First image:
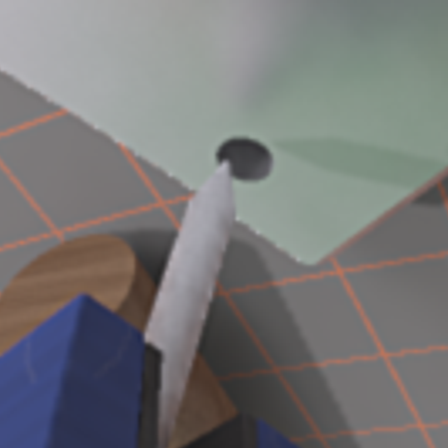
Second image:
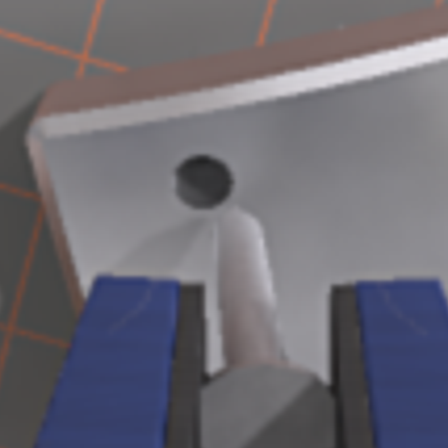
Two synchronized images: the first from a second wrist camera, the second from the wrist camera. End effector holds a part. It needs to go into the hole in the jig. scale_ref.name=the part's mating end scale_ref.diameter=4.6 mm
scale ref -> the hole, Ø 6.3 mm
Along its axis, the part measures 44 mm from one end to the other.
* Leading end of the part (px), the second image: [233, 208]
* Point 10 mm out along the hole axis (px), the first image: [225, 223]
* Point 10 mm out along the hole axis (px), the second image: [204, 216]
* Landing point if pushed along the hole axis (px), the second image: [231, 193]
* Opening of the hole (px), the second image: [202, 182]
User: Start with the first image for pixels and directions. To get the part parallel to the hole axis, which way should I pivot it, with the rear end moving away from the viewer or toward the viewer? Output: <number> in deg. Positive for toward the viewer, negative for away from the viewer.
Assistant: 0
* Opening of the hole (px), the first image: [245, 159]
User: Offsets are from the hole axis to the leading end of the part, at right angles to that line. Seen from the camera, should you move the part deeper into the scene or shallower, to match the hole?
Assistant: Deeper
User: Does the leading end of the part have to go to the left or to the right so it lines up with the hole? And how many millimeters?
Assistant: Right, 1.7 mm
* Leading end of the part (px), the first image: [226, 163]
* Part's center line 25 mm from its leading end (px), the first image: [167, 351]
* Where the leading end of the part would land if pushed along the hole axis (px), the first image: [235, 136]
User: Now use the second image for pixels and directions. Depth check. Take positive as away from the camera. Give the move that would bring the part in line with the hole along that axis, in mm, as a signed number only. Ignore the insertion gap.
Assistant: -1.5
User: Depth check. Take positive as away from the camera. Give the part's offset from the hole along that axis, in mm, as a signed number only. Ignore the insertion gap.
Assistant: +1.5
